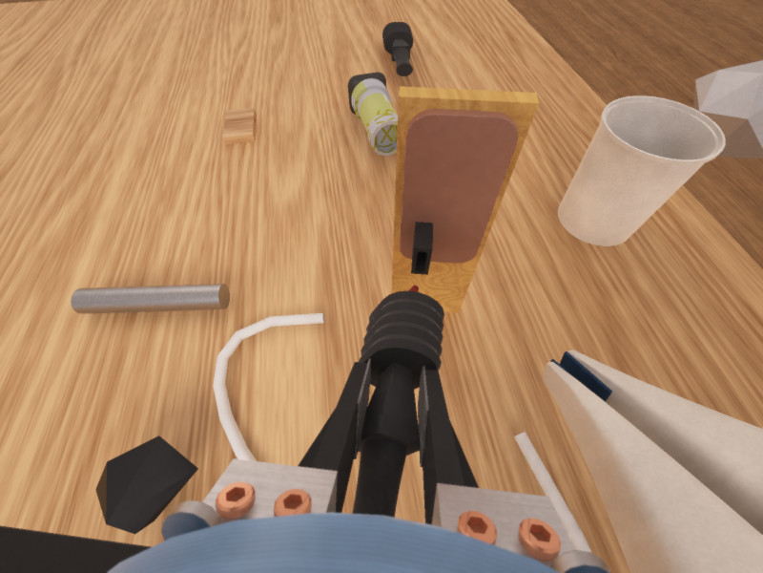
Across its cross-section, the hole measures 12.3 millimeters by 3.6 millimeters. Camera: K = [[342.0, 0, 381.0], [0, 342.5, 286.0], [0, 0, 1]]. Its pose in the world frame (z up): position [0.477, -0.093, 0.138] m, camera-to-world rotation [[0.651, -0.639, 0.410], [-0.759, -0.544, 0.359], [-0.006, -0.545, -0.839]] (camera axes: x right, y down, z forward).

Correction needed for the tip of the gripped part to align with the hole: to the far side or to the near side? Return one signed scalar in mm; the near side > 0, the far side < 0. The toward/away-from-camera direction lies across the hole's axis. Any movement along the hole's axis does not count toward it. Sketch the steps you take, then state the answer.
Tip at [409, 293], hole at [421, 262]
Gap along the axis ≈ 11.3 mm
Pushed straight in, it lands at [411, 268]
Its miss has a component of 6.3 px to the far side
Scale that way ≈ 1.64 px/mm
Offset = 6.3 / 1.64 = 3.8 mm
=> 3.8
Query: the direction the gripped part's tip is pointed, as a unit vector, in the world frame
[0.85, 0.50, -0.17]
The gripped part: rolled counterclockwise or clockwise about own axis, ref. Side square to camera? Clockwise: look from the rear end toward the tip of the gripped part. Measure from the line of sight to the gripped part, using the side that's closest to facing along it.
clockwise
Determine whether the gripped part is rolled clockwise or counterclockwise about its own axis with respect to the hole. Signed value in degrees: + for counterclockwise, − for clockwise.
-26
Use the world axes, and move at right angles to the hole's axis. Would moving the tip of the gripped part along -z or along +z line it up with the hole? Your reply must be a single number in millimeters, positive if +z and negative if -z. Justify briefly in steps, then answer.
Move right ≈ 3.6 mm, along [0.57, -0.82, 0.04]
Move to the far side ≈ -3.9 mm, along [0.03, -0.04, -1.00]
z: 3.6 × 0.04 + -3.9 × -1.0 = 4.0 mm
=> 4.0
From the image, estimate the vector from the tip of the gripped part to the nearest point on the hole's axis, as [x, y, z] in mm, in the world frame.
[2.0, -2.8, 4.0]
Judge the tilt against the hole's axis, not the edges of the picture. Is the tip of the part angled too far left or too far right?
Too far right
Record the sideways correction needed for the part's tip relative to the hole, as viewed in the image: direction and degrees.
Left, 4°
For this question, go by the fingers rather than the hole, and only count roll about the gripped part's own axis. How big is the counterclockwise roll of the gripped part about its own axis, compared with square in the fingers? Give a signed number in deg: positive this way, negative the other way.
-26
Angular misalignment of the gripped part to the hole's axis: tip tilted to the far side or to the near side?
far side
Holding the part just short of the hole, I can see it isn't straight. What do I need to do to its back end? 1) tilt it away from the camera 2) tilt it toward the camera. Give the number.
1
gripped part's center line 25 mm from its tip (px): [399, 353]
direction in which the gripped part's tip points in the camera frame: [0.18, -0.72, 0.67]
